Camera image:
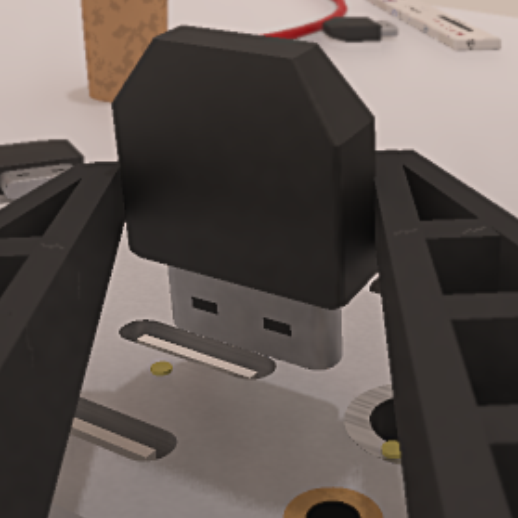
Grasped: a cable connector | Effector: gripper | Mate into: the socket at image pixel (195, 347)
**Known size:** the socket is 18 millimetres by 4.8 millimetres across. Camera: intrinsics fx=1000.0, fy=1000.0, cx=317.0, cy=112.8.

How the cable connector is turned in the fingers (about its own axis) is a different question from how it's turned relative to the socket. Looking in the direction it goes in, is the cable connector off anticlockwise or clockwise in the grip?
clockwise
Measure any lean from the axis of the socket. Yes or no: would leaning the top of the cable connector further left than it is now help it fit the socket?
no
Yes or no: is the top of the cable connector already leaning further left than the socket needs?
yes
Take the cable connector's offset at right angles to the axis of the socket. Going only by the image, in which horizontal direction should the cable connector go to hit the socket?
Leftward
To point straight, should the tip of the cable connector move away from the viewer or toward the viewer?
toward
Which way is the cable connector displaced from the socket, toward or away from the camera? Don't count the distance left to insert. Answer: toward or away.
toward
